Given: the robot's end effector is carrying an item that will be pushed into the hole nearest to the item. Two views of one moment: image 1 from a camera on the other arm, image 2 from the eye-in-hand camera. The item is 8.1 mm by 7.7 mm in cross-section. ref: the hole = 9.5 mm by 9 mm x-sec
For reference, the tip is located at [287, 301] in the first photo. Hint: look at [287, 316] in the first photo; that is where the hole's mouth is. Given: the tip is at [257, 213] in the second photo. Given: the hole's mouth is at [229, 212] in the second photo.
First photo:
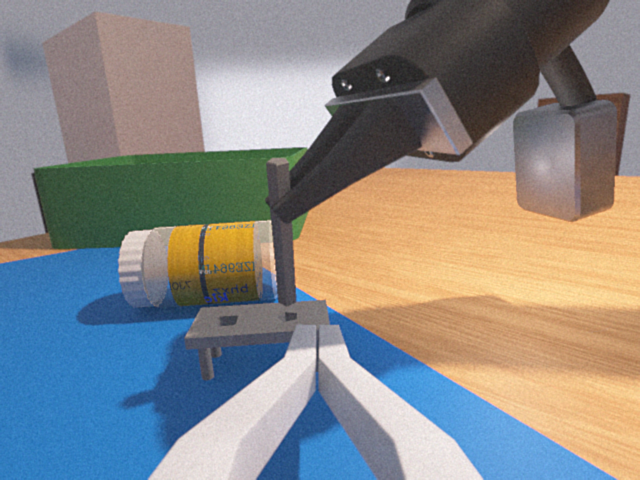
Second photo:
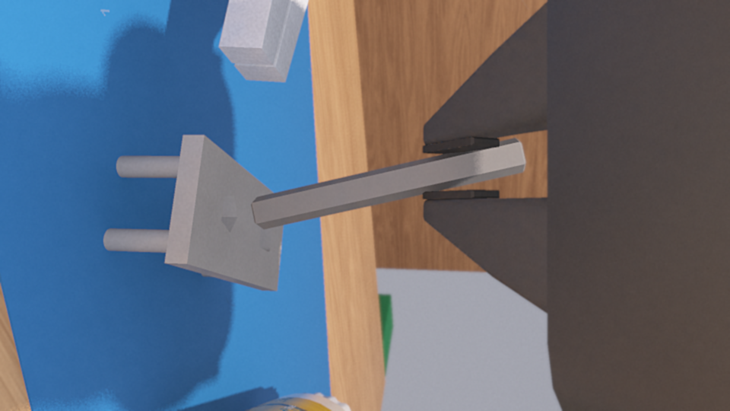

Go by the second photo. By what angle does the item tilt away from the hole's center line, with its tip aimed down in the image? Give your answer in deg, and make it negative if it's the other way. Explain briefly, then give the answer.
Tip at [257, 213]
50 mm back along its center line: [464, 166]
If it were straight, that would be at [469, 217]
The difference has a component of 51.1 px up in the image
At about 4.44 px/mm, that's 51.1 / 4.44 = 11.5 mm
Its tail end leans asin(11.5 / 50) = 13° that way, so its tip points down in the image
Answer: 13

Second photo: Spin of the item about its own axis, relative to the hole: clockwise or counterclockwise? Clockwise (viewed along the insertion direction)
Counterclockwise

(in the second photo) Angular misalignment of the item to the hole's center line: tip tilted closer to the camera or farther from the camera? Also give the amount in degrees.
2° closer
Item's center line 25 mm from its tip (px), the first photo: [284, 251]
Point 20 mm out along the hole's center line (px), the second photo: [309, 213]
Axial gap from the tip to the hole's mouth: 7.1 mm
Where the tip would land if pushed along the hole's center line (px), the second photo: [228, 213]
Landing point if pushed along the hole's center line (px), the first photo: [288, 316]

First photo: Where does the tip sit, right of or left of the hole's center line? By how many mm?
0.4 mm right
